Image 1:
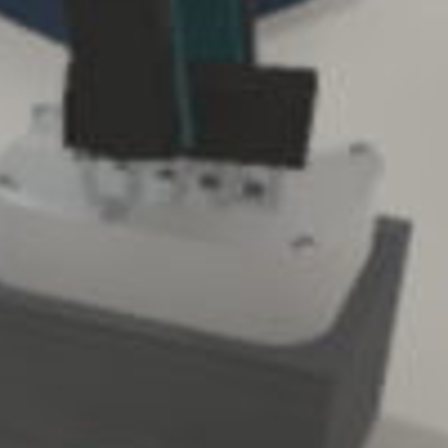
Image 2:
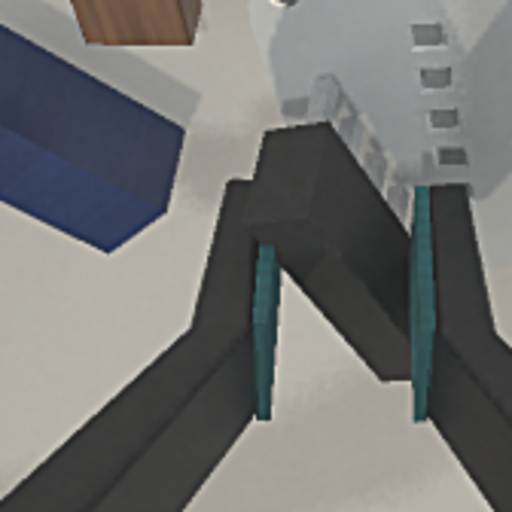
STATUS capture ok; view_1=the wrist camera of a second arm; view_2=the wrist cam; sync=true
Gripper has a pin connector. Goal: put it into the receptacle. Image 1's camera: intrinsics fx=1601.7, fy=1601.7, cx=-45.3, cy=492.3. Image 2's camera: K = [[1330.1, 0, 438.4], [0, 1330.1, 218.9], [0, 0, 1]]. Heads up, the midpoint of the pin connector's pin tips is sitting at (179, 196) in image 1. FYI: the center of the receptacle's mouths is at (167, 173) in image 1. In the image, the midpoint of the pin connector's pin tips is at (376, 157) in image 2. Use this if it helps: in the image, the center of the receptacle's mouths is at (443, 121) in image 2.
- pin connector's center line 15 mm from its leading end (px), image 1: (186, 120)
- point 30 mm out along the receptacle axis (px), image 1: (179, 12)
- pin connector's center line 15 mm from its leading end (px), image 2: (359, 248)
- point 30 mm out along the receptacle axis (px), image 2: (428, 310)
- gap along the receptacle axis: 1.3 mm
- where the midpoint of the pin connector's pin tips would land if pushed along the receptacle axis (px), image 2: (377, 149)
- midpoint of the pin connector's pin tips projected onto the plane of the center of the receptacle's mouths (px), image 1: (178, 203)
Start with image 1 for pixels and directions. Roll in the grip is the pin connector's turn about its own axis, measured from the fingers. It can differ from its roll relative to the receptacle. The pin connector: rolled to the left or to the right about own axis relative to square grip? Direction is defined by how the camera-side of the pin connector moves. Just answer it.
right
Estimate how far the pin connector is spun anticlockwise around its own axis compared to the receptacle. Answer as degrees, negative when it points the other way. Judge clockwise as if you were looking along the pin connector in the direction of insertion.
14
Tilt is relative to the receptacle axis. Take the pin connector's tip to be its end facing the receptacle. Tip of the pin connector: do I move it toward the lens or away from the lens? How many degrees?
Toward the lens, 5°
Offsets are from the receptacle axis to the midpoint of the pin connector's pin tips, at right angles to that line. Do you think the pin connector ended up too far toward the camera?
Yes
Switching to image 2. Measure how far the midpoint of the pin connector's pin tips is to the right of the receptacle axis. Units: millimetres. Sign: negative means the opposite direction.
-8.6
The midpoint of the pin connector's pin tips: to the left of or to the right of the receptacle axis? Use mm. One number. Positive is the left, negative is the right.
8.6
